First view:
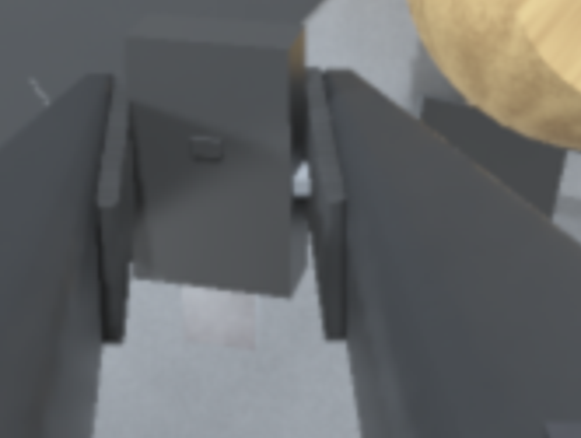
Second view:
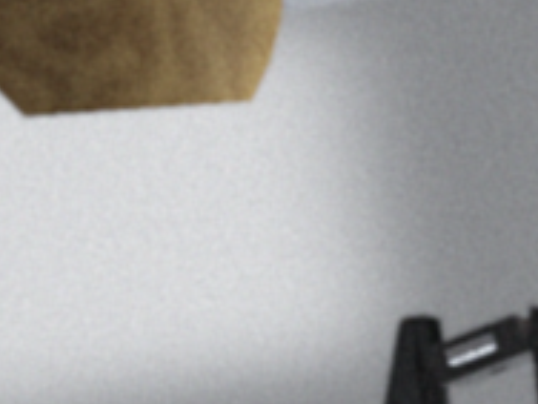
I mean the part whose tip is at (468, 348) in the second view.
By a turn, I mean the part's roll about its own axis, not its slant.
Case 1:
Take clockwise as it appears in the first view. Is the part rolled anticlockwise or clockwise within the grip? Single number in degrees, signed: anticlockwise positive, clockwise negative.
-17
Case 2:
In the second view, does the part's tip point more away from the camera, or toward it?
Toward
